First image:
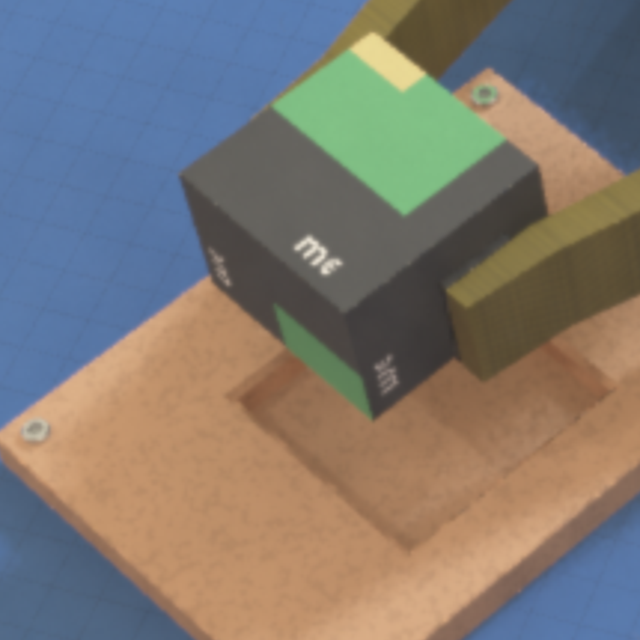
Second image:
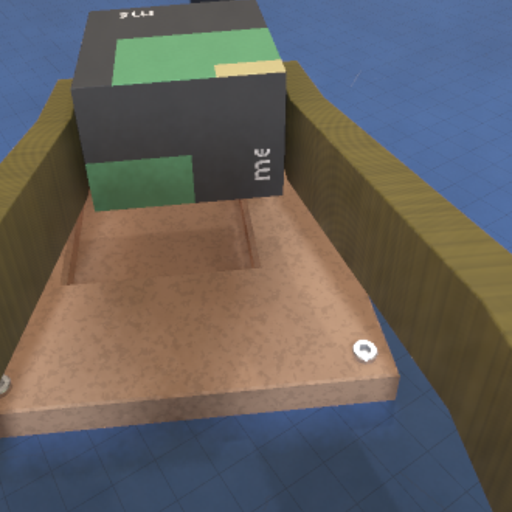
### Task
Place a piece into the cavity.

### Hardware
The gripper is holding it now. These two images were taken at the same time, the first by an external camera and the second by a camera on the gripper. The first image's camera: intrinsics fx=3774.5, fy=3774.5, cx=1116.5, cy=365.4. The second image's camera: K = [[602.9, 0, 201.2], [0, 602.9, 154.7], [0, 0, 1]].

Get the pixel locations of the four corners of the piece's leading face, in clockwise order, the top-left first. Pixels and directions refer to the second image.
(106, 117), (256, 104), (283, 195), (94, 212)
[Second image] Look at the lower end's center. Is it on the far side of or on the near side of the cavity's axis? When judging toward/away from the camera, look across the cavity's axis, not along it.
Near side
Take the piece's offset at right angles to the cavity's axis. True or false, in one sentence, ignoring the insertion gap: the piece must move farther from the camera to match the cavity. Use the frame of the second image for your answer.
True, it must move farther from the camera.
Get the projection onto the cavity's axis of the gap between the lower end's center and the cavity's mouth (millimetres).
21.1 mm
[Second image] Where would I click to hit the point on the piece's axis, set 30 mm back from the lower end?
(175, 38)
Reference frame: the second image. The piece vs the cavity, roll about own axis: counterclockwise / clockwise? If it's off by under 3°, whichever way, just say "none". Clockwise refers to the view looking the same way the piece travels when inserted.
none
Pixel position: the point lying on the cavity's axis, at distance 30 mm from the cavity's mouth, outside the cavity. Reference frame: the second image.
(148, 117)
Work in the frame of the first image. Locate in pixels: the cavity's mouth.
(422, 390)
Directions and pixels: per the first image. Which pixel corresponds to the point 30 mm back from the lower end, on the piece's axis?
(359, 169)
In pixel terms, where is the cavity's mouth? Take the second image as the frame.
(159, 212)
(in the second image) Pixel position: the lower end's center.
(185, 152)
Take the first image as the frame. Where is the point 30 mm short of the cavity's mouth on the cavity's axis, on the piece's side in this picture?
(396, 286)
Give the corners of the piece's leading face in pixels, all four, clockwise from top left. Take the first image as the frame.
(212, 284), (399, 145), (560, 276), (373, 422)
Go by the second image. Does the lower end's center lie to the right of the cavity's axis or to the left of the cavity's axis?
Right
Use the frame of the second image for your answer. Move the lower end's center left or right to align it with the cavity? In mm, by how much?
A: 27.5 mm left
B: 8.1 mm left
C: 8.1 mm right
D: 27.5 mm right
B
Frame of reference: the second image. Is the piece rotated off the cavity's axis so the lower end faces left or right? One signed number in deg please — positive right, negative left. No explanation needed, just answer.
0
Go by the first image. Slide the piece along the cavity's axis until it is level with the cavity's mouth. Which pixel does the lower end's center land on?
(404, 353)
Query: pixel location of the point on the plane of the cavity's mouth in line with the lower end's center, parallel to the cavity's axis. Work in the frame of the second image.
(190, 217)
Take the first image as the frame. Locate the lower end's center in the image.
(386, 280)
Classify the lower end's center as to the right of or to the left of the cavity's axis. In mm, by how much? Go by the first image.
Left, 1.3 mm
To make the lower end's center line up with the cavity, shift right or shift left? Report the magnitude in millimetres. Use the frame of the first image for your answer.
Right, 1.3 mm
